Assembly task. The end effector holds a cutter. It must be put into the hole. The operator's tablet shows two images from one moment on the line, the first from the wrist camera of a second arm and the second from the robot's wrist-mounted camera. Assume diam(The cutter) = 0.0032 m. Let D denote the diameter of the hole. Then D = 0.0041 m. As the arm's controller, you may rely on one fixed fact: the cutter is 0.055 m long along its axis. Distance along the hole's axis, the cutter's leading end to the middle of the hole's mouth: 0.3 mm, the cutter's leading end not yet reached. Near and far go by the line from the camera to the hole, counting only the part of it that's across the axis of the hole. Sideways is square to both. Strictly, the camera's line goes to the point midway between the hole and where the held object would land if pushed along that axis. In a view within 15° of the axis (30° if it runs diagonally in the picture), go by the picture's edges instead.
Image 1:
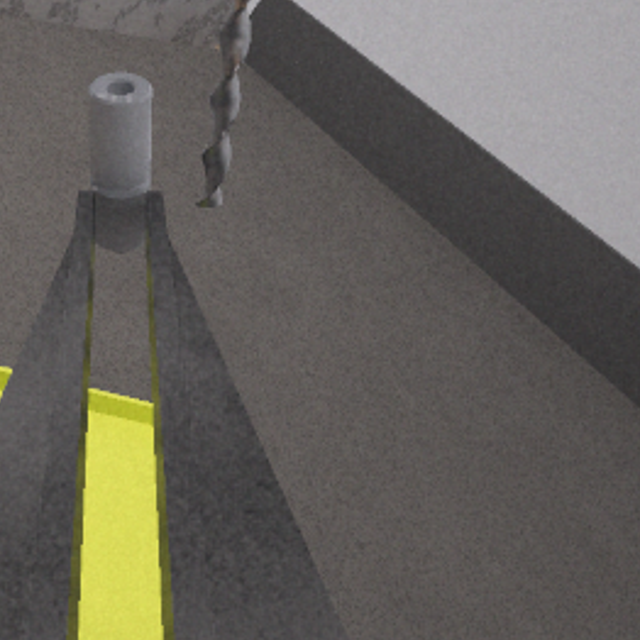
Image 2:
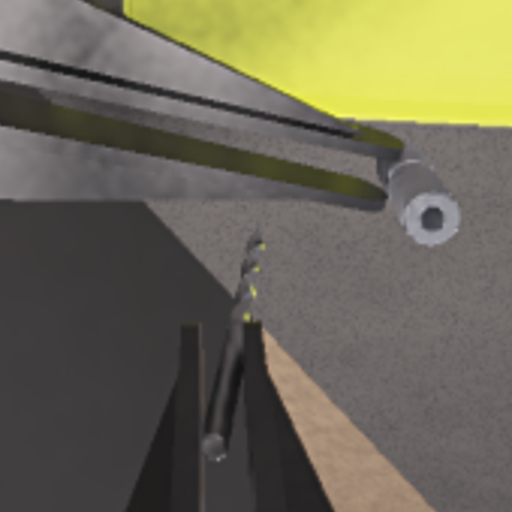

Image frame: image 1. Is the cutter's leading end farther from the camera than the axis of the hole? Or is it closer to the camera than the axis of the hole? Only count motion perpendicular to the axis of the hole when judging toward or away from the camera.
Closer
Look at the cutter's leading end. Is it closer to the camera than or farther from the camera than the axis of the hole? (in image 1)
Closer
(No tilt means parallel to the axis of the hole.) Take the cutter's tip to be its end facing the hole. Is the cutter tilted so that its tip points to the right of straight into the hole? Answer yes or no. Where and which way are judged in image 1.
no
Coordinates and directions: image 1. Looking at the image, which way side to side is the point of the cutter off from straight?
Left
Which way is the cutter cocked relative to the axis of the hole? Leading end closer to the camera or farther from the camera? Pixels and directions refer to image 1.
Farther
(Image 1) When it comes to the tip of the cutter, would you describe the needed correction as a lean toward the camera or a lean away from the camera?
Toward
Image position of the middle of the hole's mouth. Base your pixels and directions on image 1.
[120, 86]
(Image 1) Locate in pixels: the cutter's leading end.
[208, 203]
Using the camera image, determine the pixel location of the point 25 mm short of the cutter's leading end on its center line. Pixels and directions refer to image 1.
[236, 18]
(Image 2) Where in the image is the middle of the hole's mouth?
[432, 219]
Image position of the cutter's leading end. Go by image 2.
[258, 238]
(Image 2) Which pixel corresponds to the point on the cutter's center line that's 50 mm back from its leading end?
[218, 422]
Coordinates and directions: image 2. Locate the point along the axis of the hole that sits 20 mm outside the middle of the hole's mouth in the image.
[465, 274]
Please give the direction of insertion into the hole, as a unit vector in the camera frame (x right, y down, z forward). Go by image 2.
[-0.02, -0.29, 0.96]
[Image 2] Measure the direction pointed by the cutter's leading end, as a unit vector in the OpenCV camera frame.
[0.12, -0.30, 0.95]
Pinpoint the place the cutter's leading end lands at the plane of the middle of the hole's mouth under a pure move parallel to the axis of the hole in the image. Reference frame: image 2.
[258, 237]
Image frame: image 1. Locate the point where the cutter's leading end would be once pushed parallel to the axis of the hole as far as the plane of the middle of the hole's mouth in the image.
[208, 204]
